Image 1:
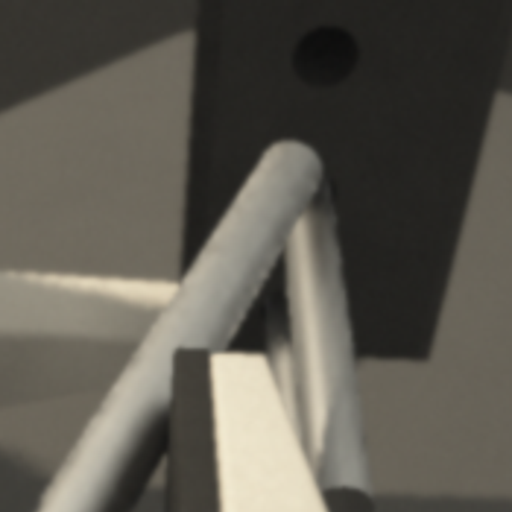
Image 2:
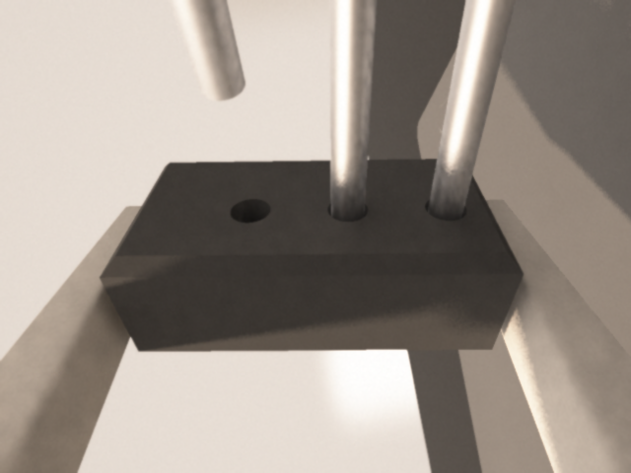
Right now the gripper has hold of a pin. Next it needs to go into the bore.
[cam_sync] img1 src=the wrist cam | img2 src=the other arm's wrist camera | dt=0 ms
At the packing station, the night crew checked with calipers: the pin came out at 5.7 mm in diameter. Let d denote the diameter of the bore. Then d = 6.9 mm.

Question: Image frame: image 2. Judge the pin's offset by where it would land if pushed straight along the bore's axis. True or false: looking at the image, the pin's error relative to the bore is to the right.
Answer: False
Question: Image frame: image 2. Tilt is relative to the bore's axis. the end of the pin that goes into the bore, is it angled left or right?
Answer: right
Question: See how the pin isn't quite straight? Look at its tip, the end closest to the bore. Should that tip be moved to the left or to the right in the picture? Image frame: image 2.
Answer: Left
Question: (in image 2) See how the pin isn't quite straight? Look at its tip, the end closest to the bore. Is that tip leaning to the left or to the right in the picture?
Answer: Right
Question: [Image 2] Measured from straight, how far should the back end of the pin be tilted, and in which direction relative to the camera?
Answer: 18.8°, away from the camera
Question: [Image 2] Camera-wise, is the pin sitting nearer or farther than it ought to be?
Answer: nearer
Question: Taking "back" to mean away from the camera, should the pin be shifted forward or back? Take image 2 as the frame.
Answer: back
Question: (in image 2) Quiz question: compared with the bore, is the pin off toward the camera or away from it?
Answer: Toward it
